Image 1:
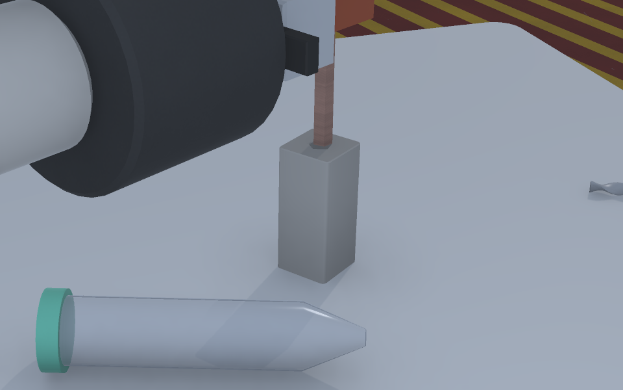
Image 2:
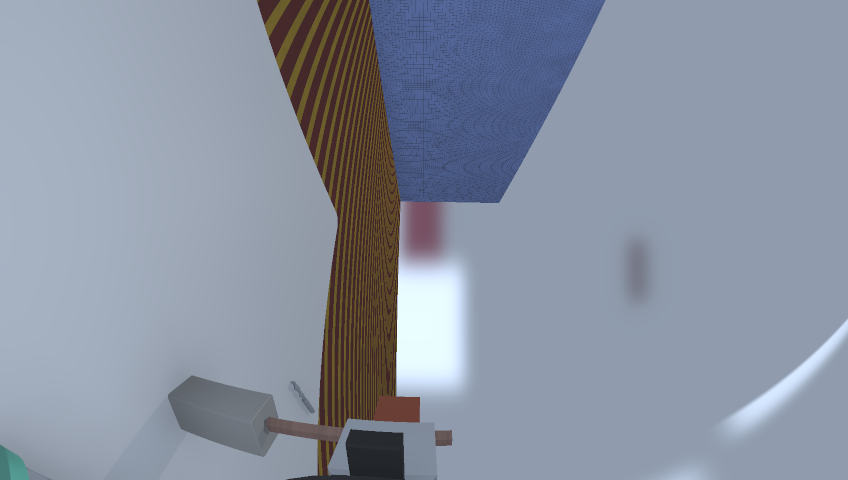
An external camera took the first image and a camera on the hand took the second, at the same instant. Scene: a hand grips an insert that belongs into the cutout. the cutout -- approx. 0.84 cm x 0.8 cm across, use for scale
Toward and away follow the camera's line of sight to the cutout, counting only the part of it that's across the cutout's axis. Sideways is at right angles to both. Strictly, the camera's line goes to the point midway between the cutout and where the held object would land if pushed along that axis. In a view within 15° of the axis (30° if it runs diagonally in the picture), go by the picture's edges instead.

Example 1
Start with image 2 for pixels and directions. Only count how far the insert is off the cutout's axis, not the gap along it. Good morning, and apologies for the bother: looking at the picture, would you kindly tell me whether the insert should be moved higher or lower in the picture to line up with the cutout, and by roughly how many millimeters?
Lower, by 1.3 mm

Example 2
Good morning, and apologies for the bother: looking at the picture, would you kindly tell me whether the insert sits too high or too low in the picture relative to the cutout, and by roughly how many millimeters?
Too high, by 1.3 mm

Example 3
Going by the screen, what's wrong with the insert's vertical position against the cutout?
It's high

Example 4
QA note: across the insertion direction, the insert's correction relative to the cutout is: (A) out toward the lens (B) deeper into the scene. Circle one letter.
A

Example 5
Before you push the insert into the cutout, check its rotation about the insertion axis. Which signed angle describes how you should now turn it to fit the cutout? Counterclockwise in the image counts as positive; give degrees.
+28°

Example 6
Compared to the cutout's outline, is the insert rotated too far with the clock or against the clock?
with

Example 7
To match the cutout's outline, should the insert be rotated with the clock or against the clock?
against
